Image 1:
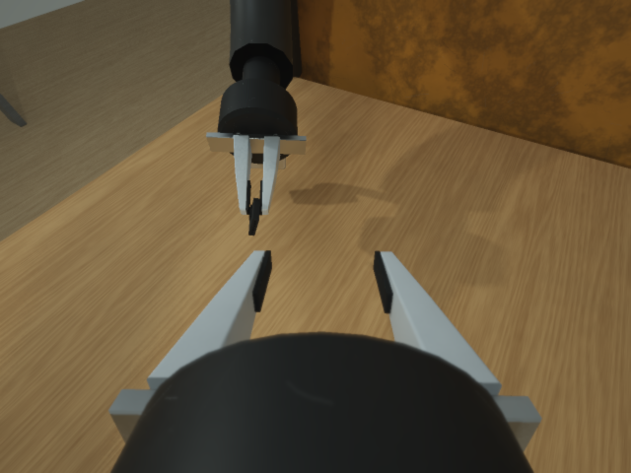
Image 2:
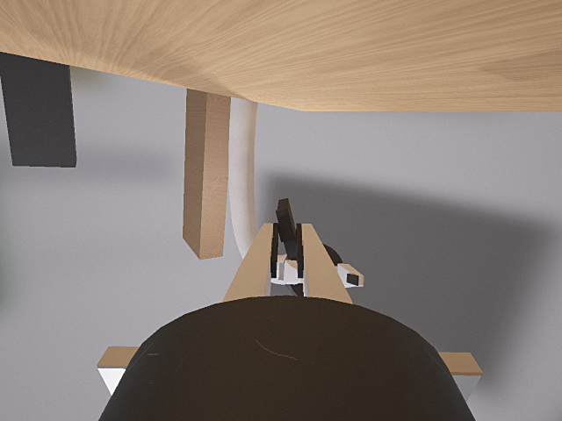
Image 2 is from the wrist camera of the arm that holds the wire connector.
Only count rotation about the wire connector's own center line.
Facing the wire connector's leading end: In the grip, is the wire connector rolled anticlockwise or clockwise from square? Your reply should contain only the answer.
Clockwise

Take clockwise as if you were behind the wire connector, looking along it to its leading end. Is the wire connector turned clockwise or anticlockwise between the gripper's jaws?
Anticlockwise

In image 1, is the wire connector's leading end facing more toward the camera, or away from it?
Toward

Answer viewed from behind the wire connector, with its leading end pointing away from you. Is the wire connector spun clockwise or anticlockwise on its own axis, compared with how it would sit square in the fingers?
Anticlockwise

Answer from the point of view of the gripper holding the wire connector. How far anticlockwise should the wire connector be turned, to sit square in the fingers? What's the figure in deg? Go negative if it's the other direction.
-13
